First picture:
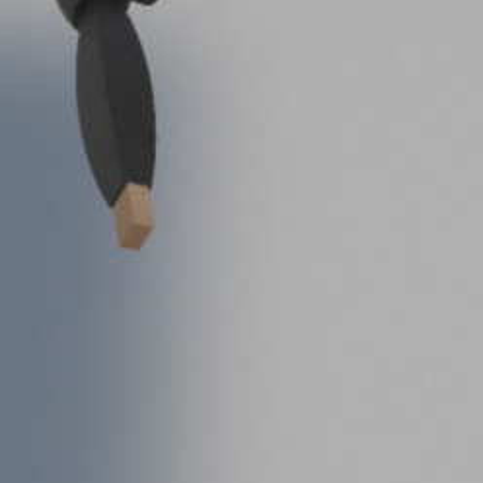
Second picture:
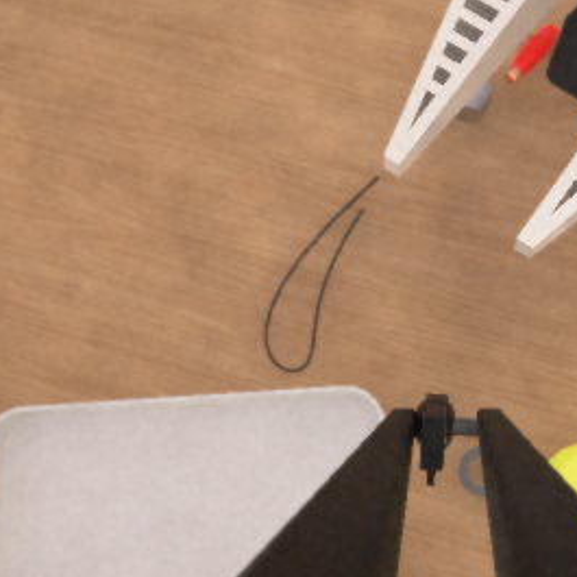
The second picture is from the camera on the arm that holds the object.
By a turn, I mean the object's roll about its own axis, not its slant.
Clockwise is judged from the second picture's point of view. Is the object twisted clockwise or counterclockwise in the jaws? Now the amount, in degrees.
clockwise, 4°
